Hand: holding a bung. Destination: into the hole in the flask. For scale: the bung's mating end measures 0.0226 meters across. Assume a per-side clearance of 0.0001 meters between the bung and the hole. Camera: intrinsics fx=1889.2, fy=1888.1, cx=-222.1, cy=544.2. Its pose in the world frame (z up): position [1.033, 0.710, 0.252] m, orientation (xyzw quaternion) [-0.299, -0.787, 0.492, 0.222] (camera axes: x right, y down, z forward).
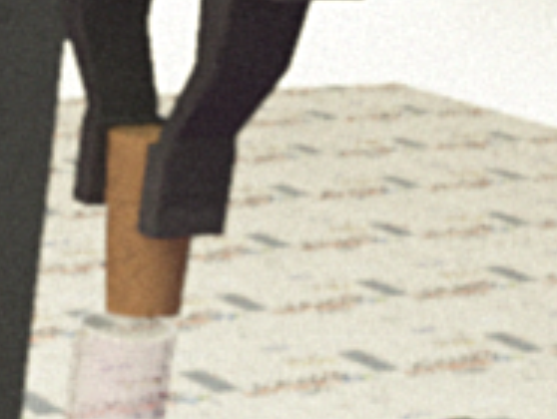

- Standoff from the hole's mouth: 5.9 mm
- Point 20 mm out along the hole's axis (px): (136, 251)
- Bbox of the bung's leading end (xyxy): [104, 302, 180, 319]
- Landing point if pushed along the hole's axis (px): (139, 332)

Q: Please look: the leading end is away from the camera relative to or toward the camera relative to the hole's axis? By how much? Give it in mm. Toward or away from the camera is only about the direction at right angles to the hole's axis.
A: Unclear from this view: probably between 15.0 mm toward and 3.0 mm toward. I'd look again from closer, or from another side.
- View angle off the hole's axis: 73 degrees
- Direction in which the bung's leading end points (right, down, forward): [-0.02, 0.94, 0.33]

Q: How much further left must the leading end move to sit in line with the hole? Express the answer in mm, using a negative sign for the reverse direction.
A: 3.7

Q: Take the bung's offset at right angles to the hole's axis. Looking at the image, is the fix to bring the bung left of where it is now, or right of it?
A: The fix is to bring it left.

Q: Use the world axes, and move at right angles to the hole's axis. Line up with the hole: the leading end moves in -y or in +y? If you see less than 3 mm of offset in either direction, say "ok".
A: -y
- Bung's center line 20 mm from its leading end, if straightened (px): (153, 235)
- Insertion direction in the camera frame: [-0.05, 0.91, 0.42]

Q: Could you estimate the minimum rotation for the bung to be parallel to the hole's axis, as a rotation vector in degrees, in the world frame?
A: [-5, 2, 0]

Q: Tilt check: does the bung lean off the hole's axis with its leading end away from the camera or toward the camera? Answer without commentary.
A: Toward

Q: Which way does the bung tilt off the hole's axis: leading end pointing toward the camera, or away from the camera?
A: Toward
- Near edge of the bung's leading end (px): (141, 318)
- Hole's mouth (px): (126, 325)
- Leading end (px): (142, 310)

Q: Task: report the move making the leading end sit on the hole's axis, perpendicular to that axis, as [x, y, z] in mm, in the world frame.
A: [-2.1, -6.0, 0.0]

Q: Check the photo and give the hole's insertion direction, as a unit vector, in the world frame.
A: [0.00, 0.00, -1.00]
